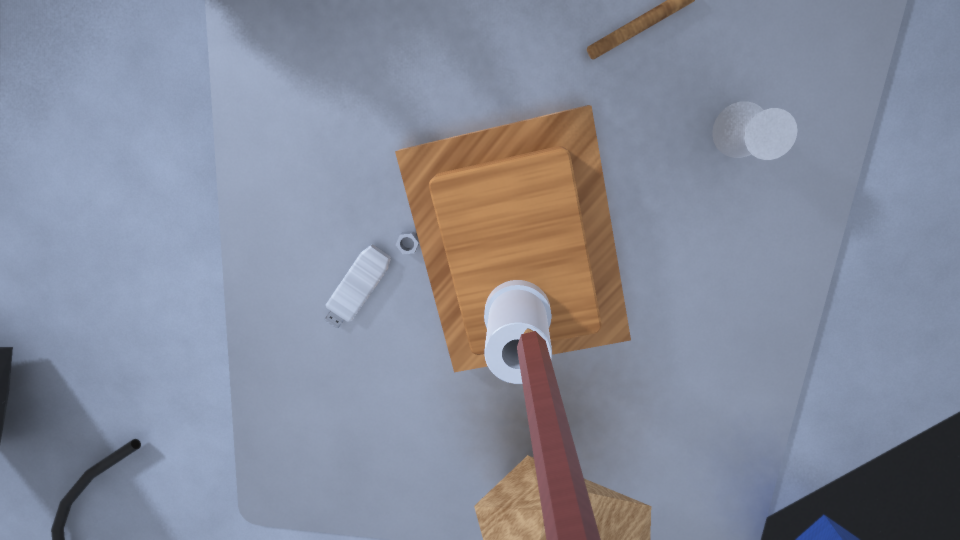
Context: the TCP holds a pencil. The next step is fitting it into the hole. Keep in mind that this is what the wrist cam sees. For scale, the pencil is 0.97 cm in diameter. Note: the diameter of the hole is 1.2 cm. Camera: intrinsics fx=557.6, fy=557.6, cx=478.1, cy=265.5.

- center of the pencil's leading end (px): [528, 329]
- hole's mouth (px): [518, 354]
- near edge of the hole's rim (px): [517, 339]
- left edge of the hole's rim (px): [501, 354]
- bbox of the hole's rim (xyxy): [501, 339, 534, 369]
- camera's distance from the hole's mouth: 20.7 cm
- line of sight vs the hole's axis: 26°
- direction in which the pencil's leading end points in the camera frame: [0.00, -0.29, 0.96]
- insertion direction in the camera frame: [0.06, -0.29, 0.96]
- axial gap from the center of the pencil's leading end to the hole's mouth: 4.4 mm
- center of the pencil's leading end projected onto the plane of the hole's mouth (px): [527, 324]
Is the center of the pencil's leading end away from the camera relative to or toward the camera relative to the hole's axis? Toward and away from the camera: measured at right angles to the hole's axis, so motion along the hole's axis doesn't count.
toward
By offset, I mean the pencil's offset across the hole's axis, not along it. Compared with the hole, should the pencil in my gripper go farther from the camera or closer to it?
It should go farther from the camera.
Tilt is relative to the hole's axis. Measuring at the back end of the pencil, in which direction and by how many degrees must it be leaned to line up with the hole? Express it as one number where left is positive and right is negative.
+4°
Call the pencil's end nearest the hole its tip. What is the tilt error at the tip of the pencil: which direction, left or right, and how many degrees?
Left, 4°
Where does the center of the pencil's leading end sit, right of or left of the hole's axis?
right
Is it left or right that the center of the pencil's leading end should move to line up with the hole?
left
